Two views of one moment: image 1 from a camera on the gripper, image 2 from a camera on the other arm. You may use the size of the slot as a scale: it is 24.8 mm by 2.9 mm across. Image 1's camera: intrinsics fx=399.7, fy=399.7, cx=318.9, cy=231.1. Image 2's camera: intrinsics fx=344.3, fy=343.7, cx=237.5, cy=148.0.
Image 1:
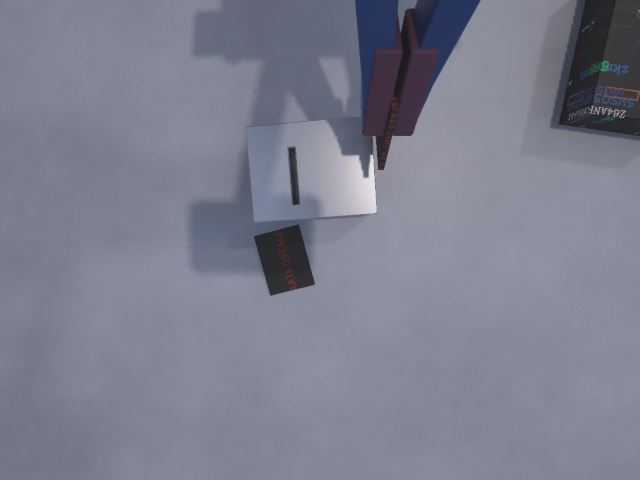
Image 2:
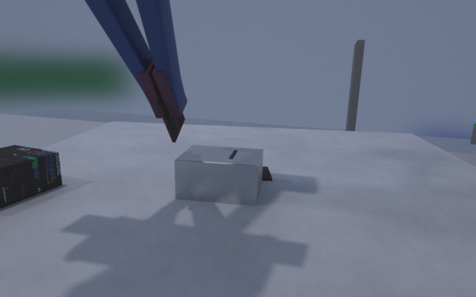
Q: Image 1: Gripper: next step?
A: Swing the gripped memory card's back end 5 degrees left and 31 degrees down in the image, pivoting on its leading end. Twist it 3 degrees counterclockwise, as seen from its back end. Shift the gripped memory card 36.0 mm left and 10.9 mm down in the image. Then slide it straight in.
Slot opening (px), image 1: [293, 175]
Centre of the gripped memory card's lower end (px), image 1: [378, 144]
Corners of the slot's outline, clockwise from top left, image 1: [288, 147], [294, 147], [299, 203], [292, 204]
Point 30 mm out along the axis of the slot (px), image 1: [280, 171]
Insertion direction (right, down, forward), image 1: [0.09, -0.08, 0.99]
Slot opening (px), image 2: [233, 154]
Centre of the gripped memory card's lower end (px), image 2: [179, 130]
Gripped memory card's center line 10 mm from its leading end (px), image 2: [174, 119]
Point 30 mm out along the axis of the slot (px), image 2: [234, 111]
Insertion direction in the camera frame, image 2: [-0.02, 0.97, 0.25]
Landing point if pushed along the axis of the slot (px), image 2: [179, 153]
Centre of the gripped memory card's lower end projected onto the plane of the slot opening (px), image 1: [376, 149]
